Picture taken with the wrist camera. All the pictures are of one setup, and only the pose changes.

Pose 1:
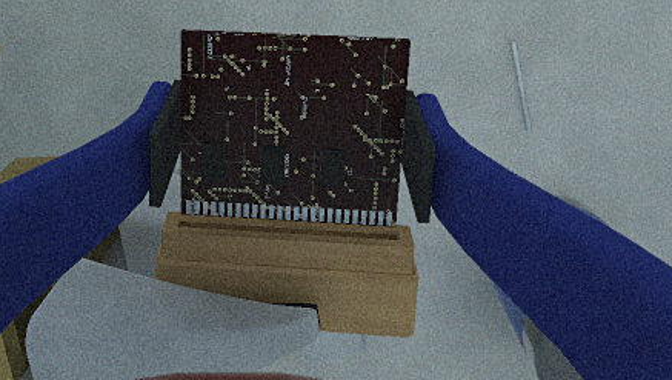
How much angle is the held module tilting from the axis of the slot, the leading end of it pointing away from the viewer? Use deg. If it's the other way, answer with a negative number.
0

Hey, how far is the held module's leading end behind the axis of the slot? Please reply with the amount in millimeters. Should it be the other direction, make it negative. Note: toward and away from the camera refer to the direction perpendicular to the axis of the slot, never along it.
0.0

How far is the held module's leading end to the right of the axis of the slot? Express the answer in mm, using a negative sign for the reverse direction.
0.0

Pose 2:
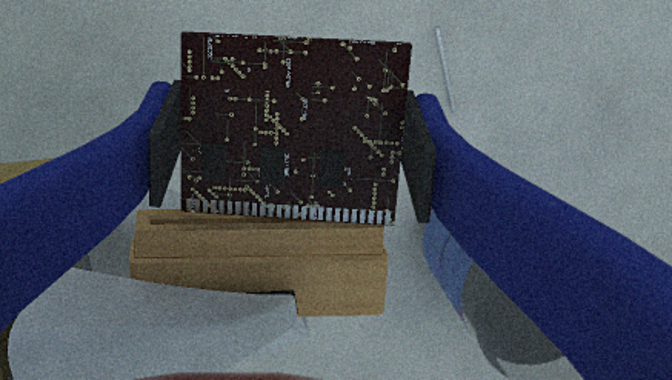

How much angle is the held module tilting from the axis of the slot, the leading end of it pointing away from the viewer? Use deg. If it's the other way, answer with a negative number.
+3

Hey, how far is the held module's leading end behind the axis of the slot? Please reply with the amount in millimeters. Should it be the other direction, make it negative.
-0.6

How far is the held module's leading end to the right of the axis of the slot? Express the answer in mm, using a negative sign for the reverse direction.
+6.6

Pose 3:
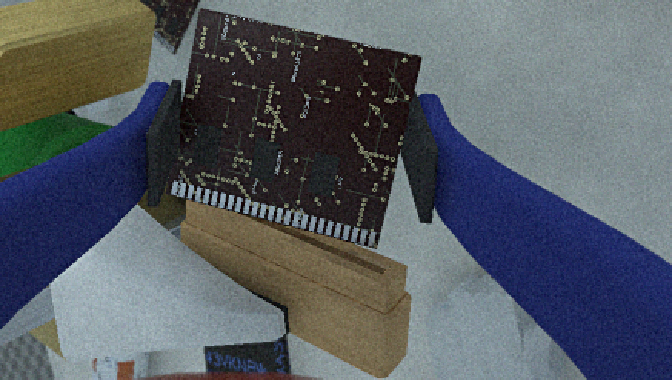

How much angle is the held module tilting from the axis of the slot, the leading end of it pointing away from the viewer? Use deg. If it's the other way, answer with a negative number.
-6

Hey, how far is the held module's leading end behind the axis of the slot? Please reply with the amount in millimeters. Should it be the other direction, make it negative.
-6.1

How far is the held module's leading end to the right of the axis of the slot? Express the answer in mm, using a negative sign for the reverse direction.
-4.7

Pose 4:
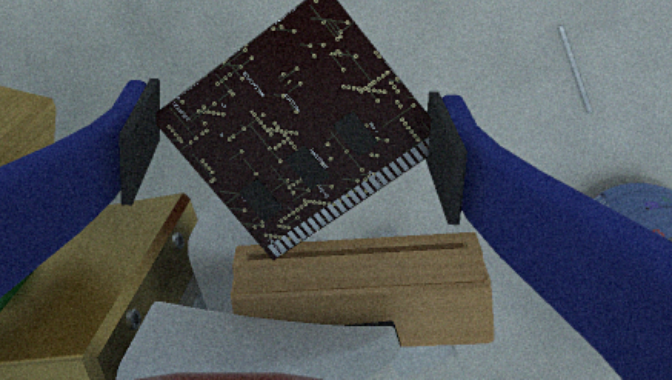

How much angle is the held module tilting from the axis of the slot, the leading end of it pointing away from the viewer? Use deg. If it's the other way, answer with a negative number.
-1

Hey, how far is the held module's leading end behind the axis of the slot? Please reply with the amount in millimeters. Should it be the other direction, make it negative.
-3.5

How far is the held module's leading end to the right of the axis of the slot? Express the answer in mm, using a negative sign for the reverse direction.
+2.4

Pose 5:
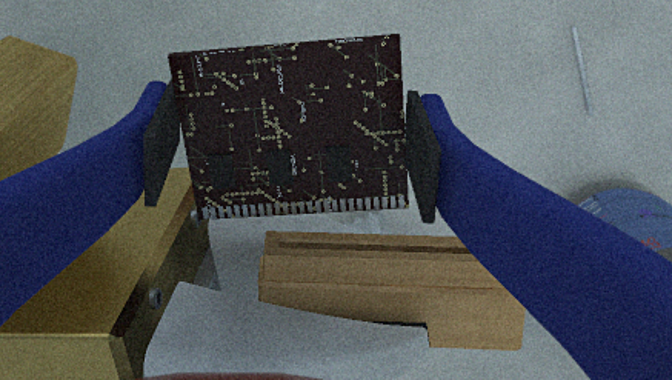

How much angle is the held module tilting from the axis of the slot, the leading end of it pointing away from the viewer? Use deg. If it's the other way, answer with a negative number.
+7

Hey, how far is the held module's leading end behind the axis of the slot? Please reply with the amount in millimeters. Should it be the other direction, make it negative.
+3.8

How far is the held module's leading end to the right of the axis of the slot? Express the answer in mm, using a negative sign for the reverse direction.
-21.2

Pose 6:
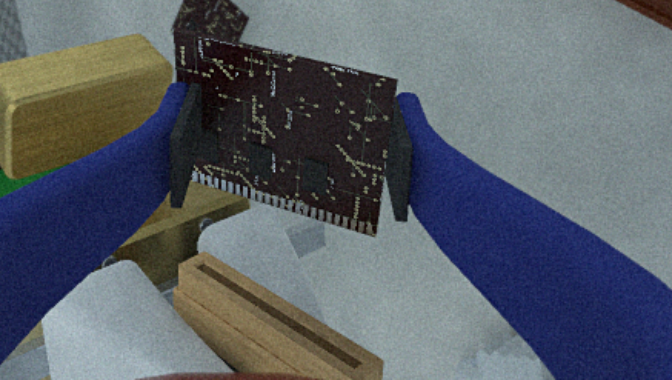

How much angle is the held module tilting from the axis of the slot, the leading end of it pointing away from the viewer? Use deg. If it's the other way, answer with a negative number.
+16

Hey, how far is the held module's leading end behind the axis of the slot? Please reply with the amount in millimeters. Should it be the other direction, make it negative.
+10.1

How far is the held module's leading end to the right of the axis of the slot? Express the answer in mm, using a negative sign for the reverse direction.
+0.3
